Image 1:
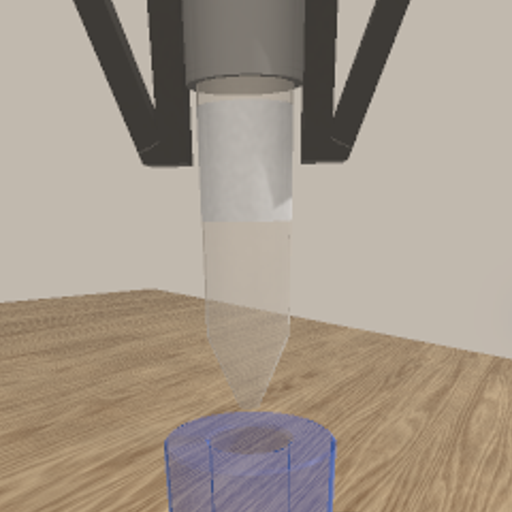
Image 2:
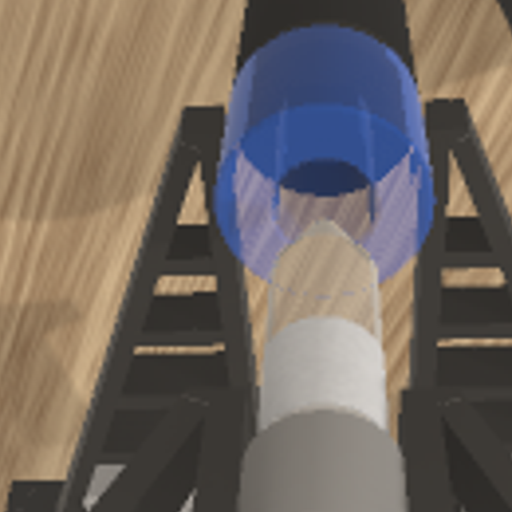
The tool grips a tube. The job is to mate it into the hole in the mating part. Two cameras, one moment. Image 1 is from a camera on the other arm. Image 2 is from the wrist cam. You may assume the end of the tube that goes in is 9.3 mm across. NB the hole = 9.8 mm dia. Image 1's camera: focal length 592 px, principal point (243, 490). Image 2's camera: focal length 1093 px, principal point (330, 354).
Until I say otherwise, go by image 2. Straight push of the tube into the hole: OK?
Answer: Yes. It's lined up and straight, so push it straight in.
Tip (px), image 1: (249, 406)
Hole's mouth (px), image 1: (249, 437)
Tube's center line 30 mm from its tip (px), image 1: (244, 107)
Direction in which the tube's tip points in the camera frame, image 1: [0.02, 0.90, 0.43]
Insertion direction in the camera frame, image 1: [0.02, 0.90, 0.43]
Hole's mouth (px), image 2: (324, 208)
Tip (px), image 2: (324, 230)
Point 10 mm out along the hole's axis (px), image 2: (324, 266)
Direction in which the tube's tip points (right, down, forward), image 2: [0.00, -0.61, 0.79]
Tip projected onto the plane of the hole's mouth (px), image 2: (324, 208)
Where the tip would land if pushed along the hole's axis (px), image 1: (249, 437)
